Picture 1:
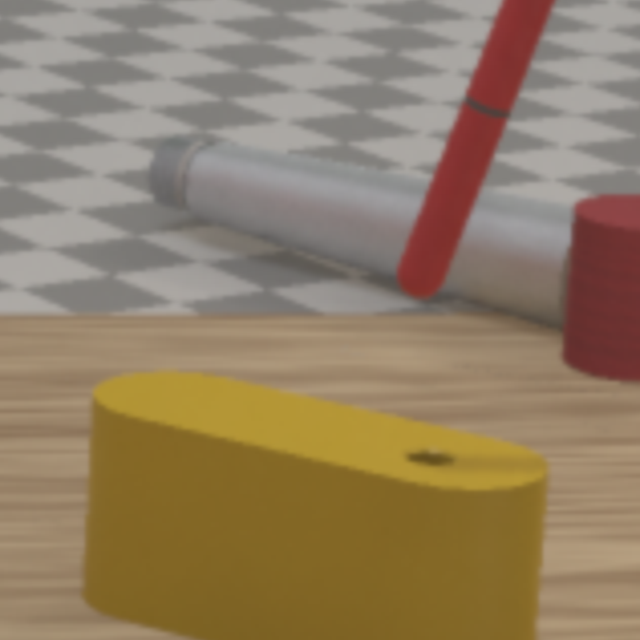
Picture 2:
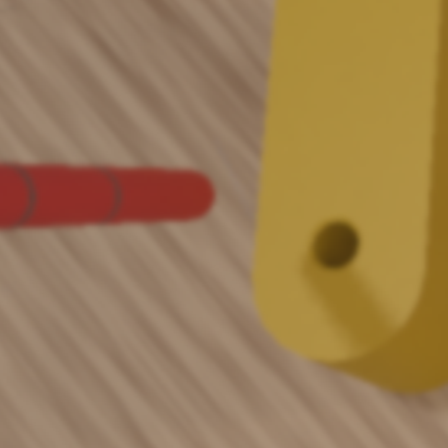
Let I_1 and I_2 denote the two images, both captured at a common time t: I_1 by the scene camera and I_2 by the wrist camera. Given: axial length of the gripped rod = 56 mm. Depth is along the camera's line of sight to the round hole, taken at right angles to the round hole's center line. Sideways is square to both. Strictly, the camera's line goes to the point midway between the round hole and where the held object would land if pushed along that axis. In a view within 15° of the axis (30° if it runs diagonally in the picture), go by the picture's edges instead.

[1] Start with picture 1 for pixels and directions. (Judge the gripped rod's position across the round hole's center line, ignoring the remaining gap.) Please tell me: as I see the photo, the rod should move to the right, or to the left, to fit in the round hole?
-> To the right
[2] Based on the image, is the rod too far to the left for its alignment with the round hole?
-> Yes
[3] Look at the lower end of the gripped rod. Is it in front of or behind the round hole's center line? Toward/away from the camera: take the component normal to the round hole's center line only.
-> in front
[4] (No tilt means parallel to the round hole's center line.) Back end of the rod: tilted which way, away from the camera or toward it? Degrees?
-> Toward the camera, 3°
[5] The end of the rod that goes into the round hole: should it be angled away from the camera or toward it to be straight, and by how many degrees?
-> Toward the camera, 3°
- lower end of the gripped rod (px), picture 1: (412, 294)
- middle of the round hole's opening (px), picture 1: (429, 456)
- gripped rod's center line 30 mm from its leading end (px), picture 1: (510, 46)
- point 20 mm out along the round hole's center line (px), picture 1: (442, 282)
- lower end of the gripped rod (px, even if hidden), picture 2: (198, 194)
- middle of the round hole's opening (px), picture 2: (334, 244)
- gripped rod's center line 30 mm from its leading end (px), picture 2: (48, 195)
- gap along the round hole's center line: 19.8 mm
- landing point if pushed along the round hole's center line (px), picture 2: (284, 242)
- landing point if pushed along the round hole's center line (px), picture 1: (400, 468)
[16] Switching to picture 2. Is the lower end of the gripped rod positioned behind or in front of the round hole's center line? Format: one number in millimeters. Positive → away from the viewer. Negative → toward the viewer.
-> +5.4
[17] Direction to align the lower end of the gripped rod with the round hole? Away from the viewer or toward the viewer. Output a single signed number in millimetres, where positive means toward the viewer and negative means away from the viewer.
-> +5.4
